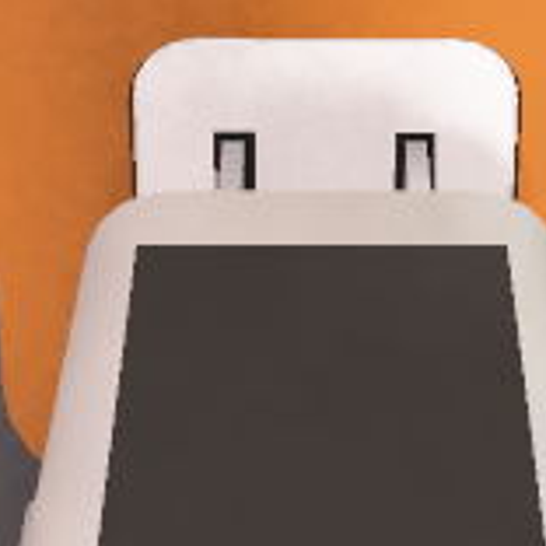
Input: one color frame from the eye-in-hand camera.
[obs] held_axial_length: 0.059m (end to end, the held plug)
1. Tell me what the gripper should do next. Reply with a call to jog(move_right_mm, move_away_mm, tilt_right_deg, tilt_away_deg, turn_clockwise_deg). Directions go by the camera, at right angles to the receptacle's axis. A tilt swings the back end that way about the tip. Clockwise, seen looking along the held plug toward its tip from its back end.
jog(0.0, 0.3, 0, 0, 0)
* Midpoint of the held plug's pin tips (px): (324, 178)
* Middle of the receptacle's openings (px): (324, 180)
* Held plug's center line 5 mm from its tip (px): (324, 212)
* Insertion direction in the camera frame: [0.01, -0.43, 0.90]
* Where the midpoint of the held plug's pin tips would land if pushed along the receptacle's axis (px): (324, 177)
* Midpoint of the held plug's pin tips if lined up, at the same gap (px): (324, 182)
